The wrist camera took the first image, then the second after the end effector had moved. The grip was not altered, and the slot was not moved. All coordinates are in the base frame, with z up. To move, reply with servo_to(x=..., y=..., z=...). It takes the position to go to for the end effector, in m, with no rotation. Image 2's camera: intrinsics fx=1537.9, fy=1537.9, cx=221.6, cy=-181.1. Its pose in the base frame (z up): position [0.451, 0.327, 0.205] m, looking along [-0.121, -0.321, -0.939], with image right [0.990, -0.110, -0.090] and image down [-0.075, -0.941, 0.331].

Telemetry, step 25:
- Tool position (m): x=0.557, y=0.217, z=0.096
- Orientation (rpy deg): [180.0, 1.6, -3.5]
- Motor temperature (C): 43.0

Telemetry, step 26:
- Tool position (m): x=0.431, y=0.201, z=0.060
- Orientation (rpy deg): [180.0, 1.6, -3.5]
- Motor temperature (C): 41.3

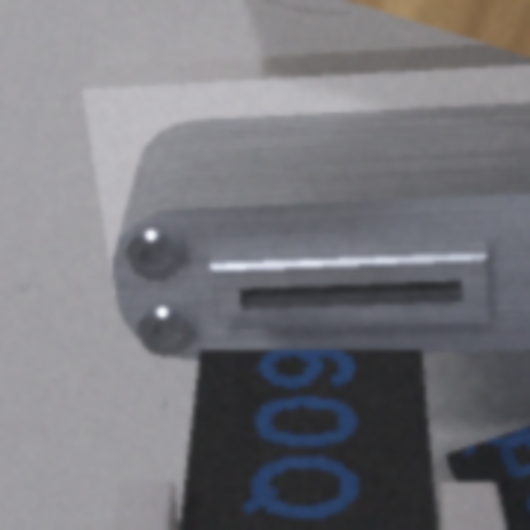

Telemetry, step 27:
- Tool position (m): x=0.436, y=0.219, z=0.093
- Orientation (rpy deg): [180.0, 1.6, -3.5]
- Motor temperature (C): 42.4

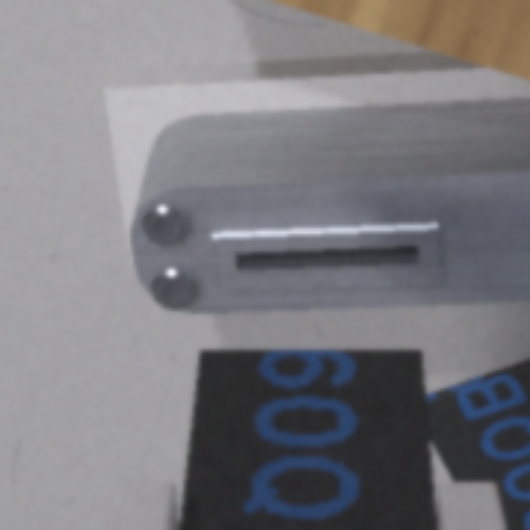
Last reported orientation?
[180.0, 1.6, -3.5]
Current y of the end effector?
0.219 m
